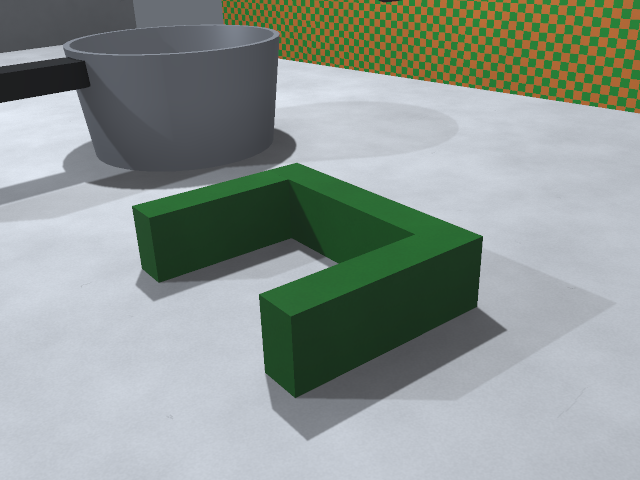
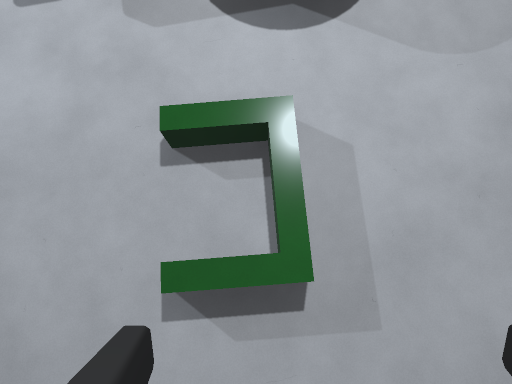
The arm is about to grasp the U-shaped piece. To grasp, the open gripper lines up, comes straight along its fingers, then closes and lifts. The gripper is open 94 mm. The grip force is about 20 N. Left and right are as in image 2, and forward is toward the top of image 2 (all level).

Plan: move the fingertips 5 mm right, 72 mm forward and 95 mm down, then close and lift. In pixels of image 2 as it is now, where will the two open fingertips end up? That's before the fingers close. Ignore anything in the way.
[220, 184] and [381, 181]

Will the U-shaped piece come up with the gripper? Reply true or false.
true

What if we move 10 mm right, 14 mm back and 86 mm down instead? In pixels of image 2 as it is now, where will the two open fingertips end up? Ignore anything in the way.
[223, 345] and [413, 344]

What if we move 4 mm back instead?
[151, 363] and [508, 360]

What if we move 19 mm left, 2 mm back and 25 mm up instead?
[17, 377] and [494, 374]

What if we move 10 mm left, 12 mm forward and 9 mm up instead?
[108, 299] and [480, 296]

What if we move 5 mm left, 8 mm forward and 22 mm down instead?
[159, 308] and [439, 305]
